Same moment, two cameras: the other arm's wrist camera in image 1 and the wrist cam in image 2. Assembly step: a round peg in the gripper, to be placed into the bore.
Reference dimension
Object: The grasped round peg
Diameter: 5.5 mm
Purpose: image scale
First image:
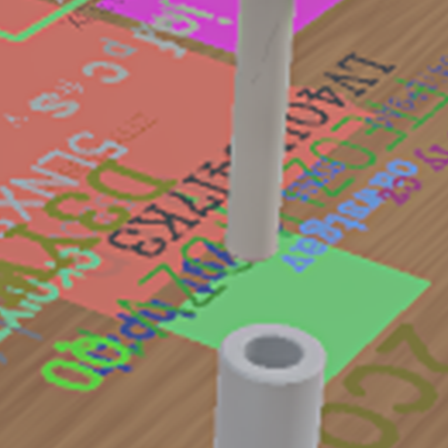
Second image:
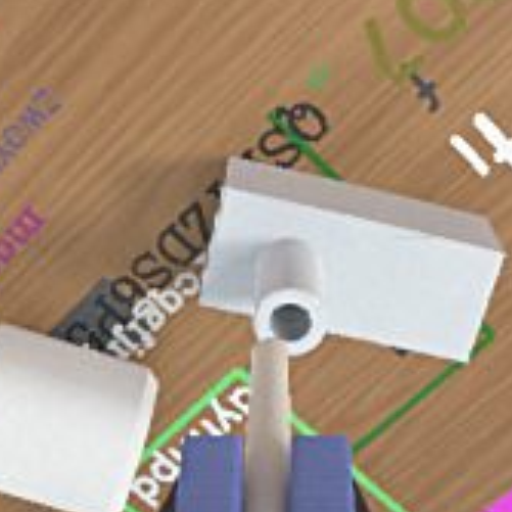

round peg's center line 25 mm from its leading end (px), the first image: [265, 31]
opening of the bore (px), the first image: [272, 350]
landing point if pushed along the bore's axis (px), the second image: [271, 317]
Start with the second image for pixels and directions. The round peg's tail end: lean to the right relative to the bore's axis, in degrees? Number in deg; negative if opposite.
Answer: 0
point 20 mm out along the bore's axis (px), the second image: [290, 384]
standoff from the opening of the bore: 11.9 mm
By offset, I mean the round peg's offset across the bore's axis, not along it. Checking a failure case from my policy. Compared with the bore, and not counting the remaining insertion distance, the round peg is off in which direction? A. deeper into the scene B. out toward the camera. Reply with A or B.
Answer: B
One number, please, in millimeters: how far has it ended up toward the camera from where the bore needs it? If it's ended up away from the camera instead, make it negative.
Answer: +1.0 mm
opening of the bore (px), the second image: [289, 323]
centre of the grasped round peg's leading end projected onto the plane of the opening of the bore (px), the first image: [244, 348]
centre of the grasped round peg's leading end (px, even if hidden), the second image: [270, 351]
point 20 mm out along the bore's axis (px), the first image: [285, 187]
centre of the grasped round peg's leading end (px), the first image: [250, 252]
